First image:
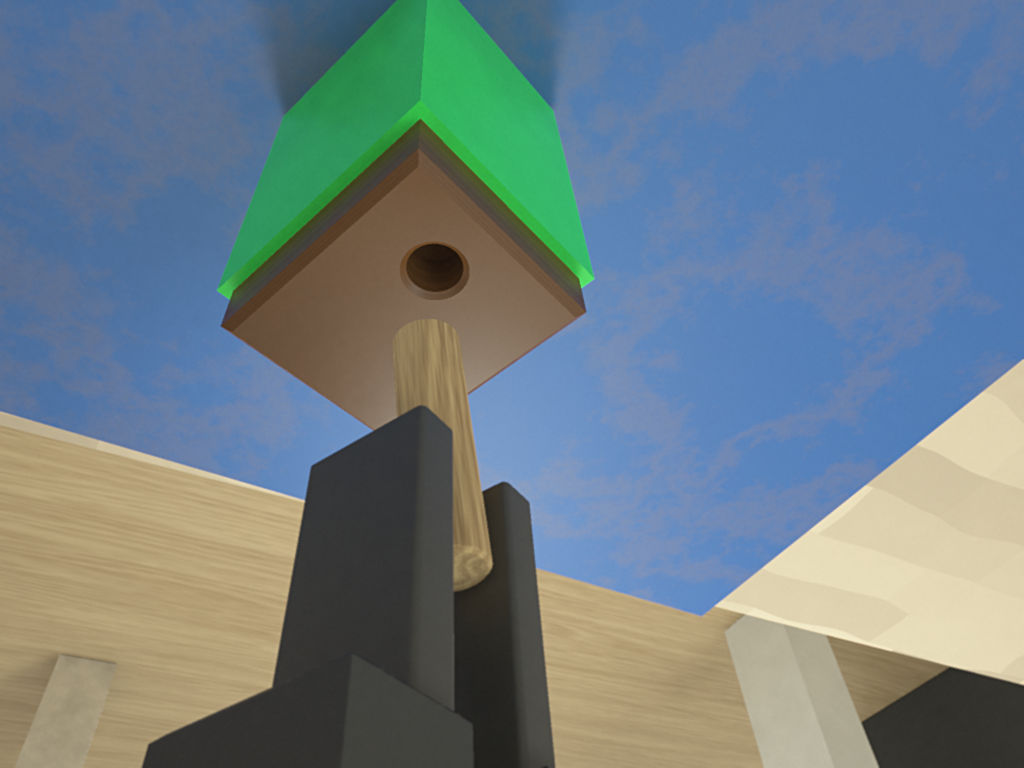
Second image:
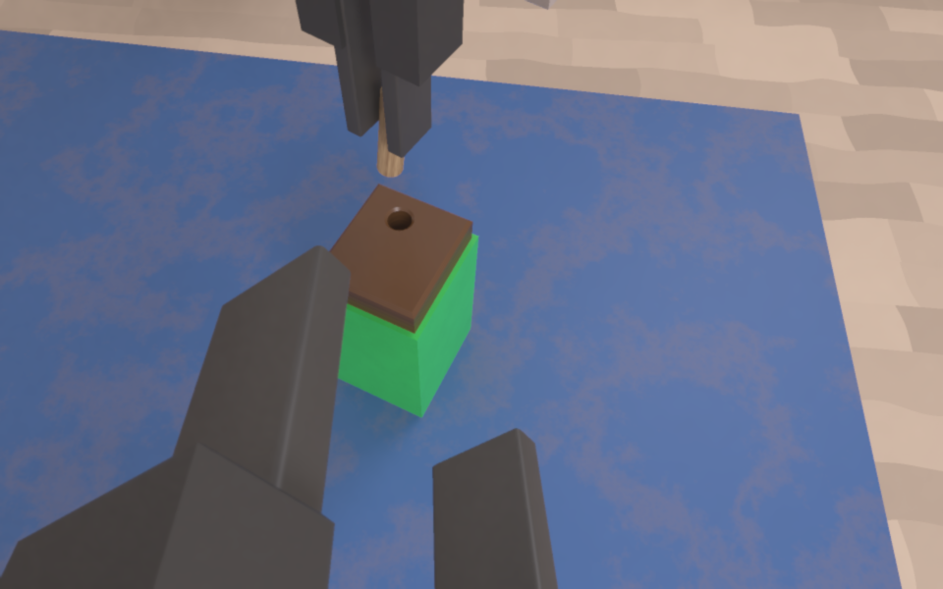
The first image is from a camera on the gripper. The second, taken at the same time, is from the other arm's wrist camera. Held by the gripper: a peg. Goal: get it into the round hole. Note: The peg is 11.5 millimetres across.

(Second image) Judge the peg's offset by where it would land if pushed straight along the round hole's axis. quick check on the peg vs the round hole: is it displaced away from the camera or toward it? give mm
away from the camera, 5.1 mm

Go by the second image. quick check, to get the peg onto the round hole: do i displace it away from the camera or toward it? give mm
toward the camera, 5.1 mm

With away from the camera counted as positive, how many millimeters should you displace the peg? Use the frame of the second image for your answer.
-5.1 mm

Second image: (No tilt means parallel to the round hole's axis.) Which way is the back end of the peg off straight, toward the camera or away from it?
Toward the camera, by 3°.

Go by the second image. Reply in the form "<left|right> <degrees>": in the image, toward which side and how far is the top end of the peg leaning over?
right 6

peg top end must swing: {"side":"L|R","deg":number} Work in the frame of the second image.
{"side":"L","deg":6}

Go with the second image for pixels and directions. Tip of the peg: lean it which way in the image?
Right

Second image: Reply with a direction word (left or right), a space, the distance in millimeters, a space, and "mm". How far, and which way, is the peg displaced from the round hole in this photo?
left 2.3 mm

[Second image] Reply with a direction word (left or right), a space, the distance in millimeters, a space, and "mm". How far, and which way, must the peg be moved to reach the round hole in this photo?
right 2.3 mm

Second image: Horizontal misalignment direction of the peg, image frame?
left
